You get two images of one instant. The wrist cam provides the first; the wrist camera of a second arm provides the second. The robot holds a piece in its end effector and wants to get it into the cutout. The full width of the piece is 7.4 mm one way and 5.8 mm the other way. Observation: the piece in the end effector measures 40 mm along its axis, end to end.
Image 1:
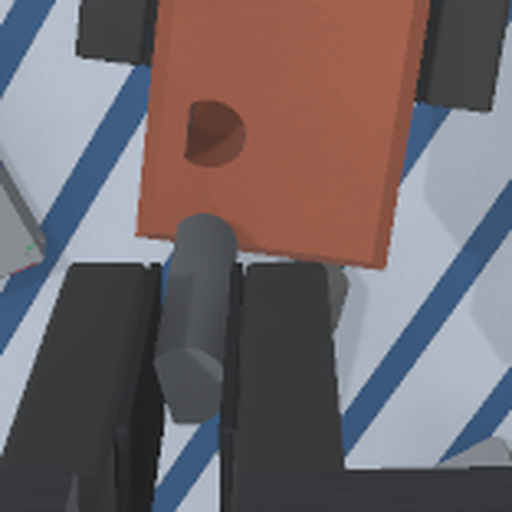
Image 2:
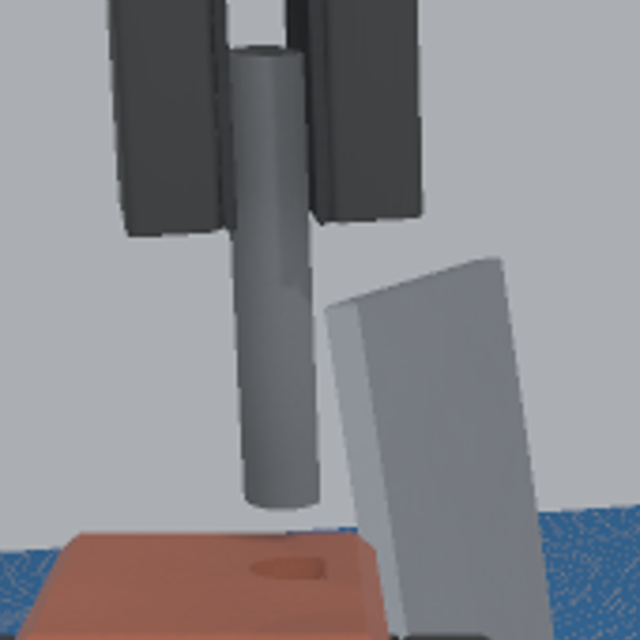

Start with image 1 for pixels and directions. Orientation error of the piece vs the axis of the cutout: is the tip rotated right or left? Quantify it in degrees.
left, 1 degree
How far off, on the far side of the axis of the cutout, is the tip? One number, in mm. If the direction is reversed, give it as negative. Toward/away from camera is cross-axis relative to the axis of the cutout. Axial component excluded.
12
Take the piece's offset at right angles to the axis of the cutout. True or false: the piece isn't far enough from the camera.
False
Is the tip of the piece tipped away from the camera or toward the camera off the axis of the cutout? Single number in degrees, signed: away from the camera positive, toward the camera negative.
9
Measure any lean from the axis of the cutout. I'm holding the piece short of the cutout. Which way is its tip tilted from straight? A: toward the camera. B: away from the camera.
B
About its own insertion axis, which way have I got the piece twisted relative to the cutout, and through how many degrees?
Counterclockwise, through 23 degrees.
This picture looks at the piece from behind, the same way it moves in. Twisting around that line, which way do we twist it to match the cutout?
Clockwise.
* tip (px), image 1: (204, 245)
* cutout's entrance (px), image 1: (209, 134)
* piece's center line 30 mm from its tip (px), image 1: (191, 346)
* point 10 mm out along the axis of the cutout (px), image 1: (200, 171)
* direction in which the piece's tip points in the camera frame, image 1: [0.00, -0.21, 0.98]
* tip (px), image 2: (285, 495)
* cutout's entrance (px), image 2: (297, 568)
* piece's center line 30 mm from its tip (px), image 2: (270, 164)
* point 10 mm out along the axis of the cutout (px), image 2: (296, 451)
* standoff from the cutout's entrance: 4 mm
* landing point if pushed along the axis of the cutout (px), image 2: (285, 536)
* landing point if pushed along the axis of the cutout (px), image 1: (207, 230)
